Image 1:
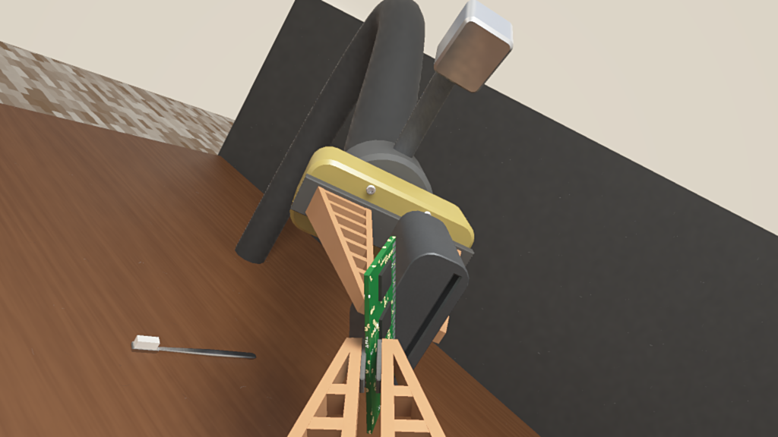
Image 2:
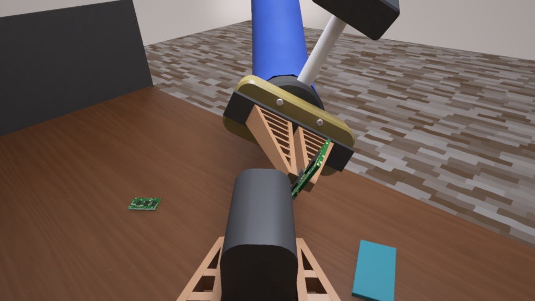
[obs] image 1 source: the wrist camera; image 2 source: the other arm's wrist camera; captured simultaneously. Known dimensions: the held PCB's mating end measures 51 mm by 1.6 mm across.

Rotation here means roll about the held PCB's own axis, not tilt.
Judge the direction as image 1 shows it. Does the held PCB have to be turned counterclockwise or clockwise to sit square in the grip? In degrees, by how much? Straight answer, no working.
clockwise, 3°
